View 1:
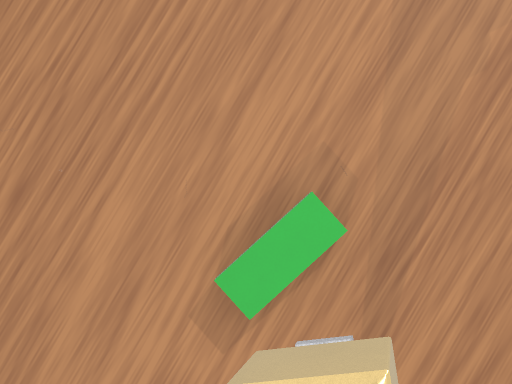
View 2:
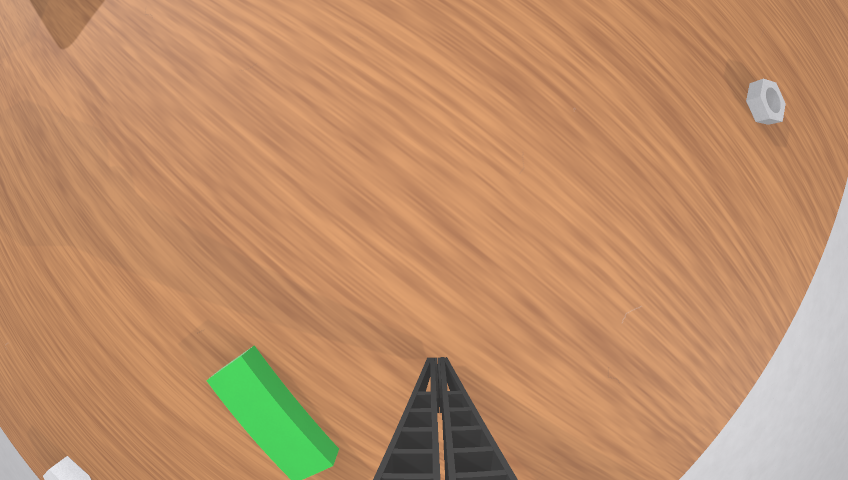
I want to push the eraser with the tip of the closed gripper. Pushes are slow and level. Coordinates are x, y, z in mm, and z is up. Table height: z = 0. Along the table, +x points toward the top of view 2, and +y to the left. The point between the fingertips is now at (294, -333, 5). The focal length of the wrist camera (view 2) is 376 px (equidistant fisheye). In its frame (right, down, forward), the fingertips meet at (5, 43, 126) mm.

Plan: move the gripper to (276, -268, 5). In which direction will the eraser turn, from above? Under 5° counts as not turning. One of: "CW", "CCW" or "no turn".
CCW

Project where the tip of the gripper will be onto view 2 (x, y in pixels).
(267, 397)

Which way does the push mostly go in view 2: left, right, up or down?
left

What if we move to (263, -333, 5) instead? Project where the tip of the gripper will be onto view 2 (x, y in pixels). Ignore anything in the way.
(436, 436)

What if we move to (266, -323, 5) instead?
(407, 429)

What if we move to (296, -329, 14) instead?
(423, 371)

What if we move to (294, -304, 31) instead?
(339, 398)
